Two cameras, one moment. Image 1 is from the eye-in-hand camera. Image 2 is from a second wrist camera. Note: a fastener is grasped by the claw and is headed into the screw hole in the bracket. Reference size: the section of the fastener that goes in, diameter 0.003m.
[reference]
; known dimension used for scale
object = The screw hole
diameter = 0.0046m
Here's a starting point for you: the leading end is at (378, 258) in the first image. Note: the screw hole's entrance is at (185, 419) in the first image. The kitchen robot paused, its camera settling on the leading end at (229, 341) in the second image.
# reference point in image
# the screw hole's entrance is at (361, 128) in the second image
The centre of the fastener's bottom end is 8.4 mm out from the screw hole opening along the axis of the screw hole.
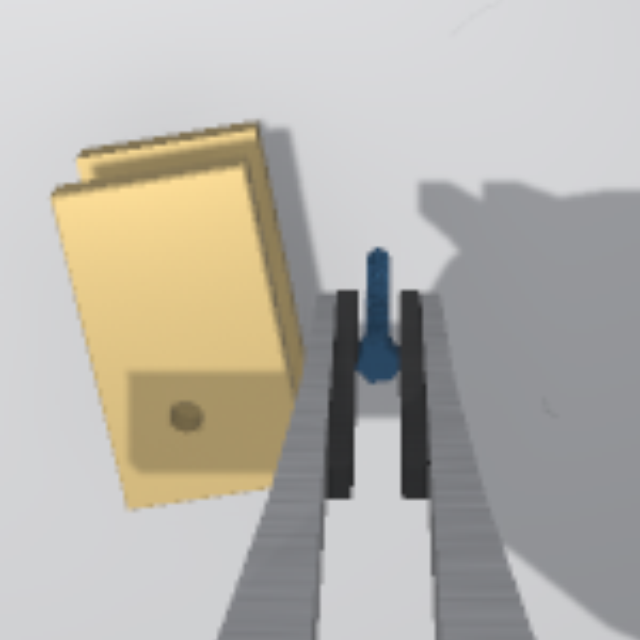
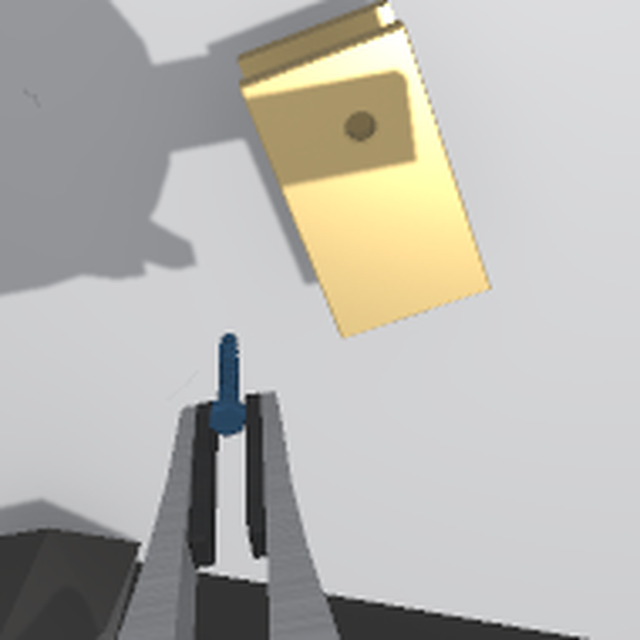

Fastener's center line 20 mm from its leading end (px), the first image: (377, 349)
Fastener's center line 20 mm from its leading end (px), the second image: (228, 409)
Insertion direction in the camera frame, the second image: [-0.02, -0.38, 0.93]
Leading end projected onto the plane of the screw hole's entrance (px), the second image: (228, 313)
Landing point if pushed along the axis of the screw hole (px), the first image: (378, 230)
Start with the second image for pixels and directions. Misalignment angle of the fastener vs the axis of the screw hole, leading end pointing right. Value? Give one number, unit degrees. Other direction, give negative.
0.1
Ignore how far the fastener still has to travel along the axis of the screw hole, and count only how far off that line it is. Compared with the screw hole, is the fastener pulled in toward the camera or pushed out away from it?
Pushed out
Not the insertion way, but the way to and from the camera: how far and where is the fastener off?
28.8 mm too far from the camera
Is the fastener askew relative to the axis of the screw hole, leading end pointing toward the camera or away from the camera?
Away
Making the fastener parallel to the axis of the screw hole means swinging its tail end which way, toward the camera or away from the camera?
Away
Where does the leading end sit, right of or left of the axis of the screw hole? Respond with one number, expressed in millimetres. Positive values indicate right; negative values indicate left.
-25.6
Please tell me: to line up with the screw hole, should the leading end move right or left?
Right
